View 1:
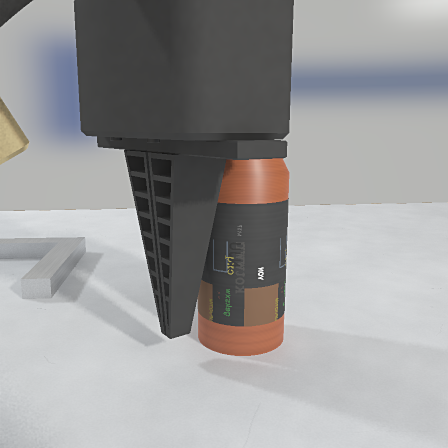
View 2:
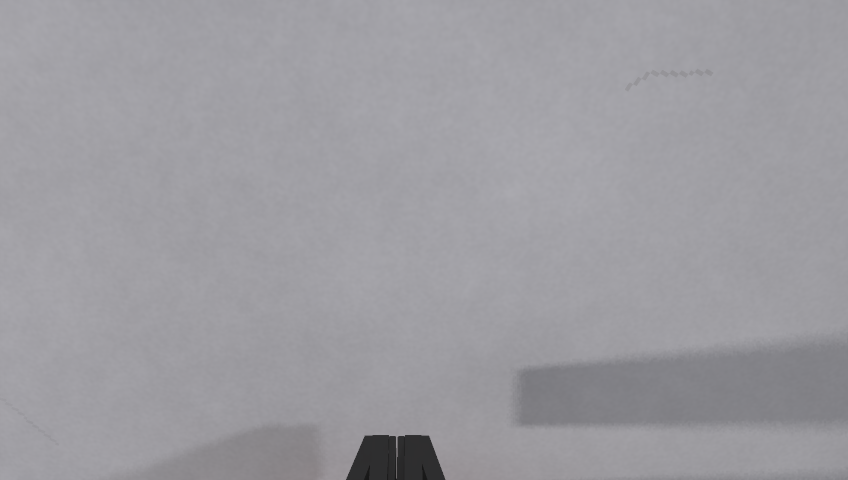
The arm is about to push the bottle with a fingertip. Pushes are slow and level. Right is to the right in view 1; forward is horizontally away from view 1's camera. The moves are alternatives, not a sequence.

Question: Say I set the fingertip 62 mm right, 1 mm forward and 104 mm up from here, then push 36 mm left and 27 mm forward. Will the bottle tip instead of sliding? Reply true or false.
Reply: true

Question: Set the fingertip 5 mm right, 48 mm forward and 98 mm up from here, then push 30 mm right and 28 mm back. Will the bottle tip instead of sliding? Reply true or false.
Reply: true
